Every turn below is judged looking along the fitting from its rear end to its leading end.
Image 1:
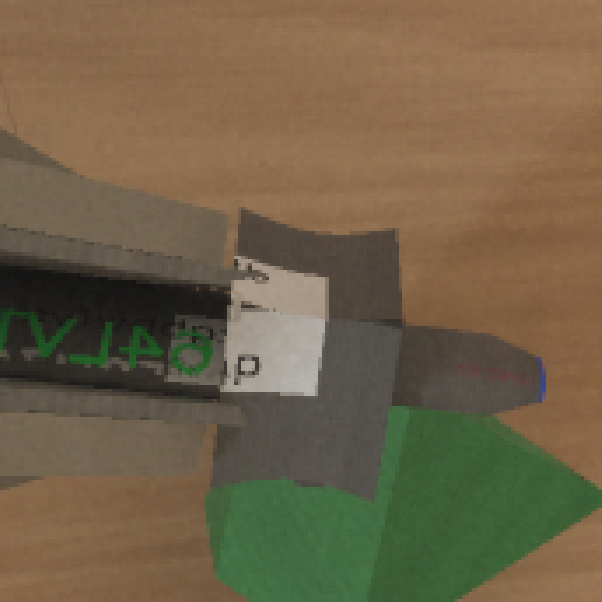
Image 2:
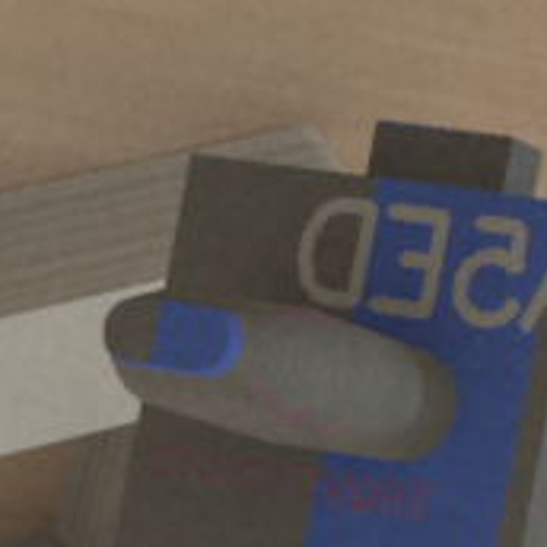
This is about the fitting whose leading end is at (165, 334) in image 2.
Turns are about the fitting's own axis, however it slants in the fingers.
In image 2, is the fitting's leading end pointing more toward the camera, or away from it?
Toward

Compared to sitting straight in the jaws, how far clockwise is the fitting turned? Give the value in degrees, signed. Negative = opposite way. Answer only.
29
